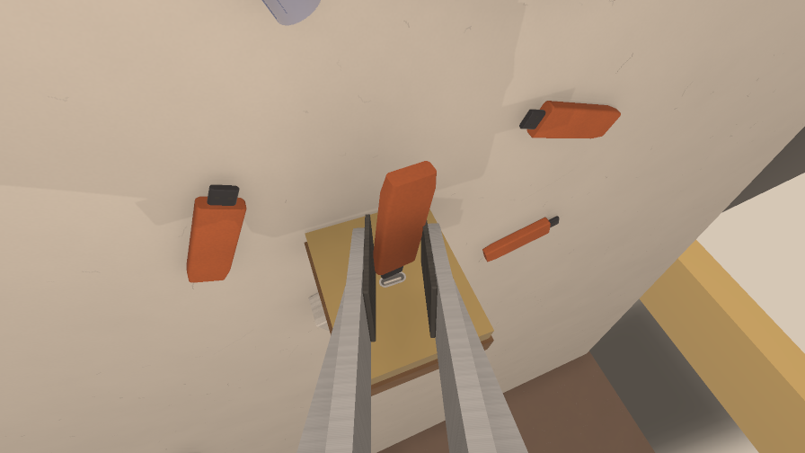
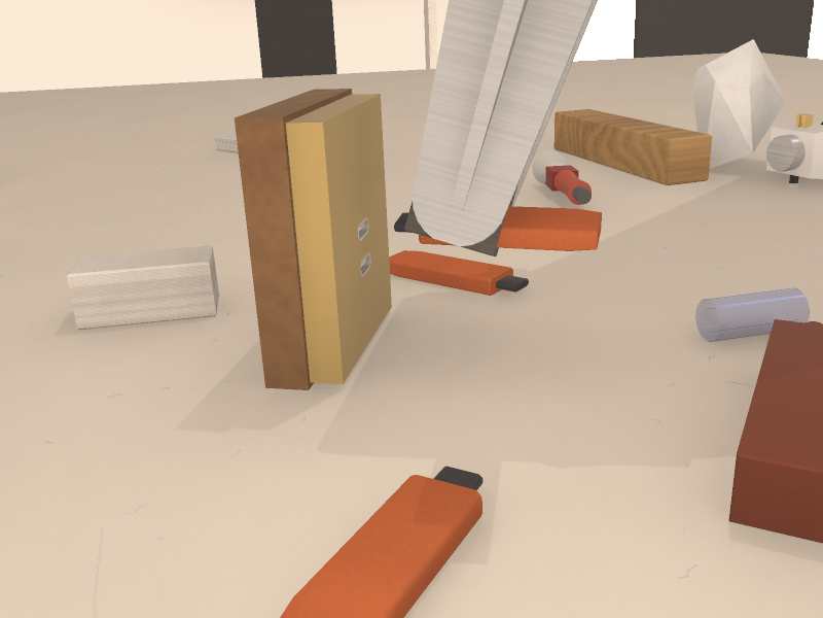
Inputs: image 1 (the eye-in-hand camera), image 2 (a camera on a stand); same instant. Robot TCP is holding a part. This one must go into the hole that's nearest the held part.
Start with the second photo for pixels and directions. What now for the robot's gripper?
Swing the part's tail end 5° away from the viewer, pivoting on its tip. Roll it 8° clockwise, as seen from its tail end. Move the part 0.002 m toward the bottom of the picture and 0.001 m toward the viewer. Then guide it straight in.
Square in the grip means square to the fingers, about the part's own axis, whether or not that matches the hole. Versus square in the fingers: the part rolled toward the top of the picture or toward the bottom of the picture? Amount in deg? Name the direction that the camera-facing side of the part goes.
26° down
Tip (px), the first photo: (391, 272)
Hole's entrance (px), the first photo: (392, 279)
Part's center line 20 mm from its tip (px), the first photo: (398, 240)
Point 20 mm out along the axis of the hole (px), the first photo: (393, 251)
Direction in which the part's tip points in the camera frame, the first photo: [-0.12, 0.59, 0.80]
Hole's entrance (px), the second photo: (363, 229)
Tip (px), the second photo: (398, 222)
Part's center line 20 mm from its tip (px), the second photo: (477, 225)
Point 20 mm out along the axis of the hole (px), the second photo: (442, 230)
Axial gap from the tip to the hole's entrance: 0.009 m
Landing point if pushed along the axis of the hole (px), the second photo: (364, 221)
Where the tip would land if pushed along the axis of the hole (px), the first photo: (391, 284)
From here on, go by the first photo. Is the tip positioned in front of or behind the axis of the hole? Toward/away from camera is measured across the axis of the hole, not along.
In front
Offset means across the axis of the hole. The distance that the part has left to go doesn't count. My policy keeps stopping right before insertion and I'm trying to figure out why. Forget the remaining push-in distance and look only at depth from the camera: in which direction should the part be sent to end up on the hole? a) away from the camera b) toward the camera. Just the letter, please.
a
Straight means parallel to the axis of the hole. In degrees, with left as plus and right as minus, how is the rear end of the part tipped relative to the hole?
-5°
